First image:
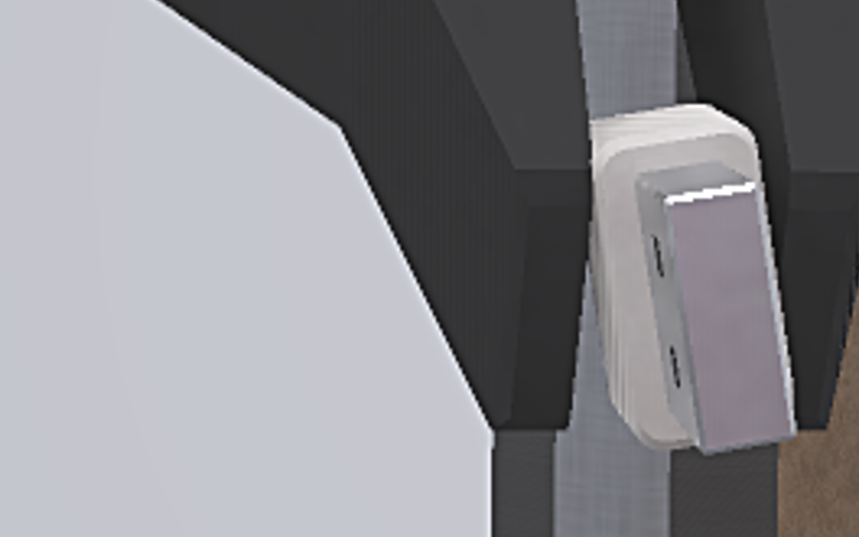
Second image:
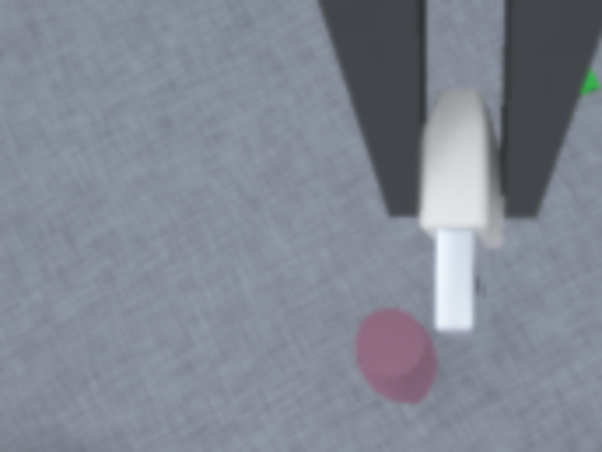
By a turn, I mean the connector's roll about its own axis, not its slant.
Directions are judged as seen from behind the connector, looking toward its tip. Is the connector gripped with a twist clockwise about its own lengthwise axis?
Yes
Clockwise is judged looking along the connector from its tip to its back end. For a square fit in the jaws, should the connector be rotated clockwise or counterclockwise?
Clockwise
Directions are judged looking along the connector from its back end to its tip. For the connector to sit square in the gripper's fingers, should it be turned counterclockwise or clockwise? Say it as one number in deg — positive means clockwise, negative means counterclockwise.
-10
